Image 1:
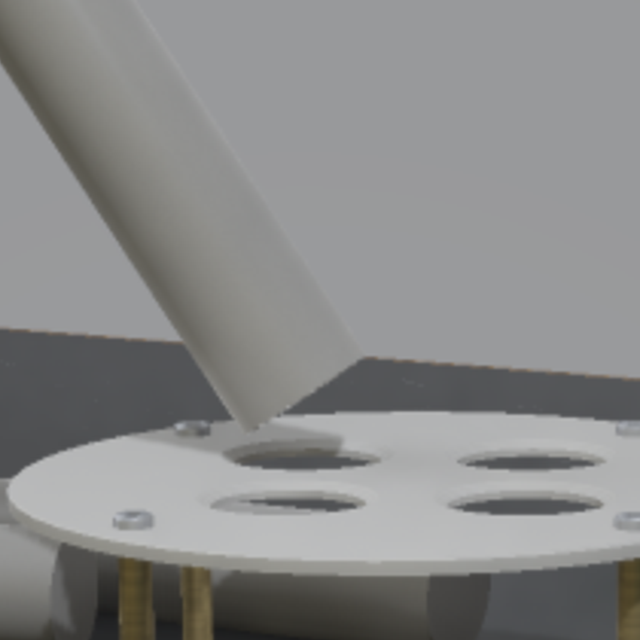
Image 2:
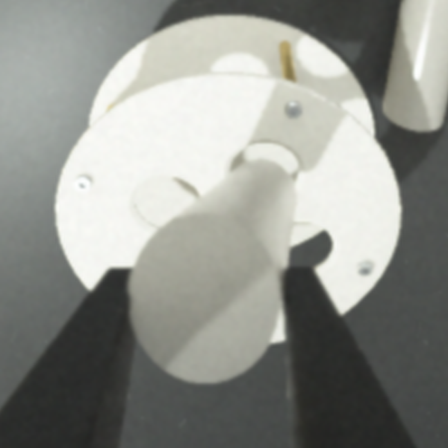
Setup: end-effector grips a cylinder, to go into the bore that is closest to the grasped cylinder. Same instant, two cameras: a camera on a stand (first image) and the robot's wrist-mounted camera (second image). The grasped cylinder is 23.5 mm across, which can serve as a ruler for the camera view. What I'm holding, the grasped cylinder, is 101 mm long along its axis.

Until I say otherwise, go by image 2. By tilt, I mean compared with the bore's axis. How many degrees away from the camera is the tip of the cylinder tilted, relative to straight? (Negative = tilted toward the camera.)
34°

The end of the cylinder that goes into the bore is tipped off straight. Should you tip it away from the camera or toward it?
toward

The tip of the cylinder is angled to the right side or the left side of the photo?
It is angled to the right side.

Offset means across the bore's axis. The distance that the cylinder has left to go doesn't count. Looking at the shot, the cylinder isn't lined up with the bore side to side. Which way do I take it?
Right

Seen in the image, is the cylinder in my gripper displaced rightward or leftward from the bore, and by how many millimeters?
Leftward, 1.4 mm
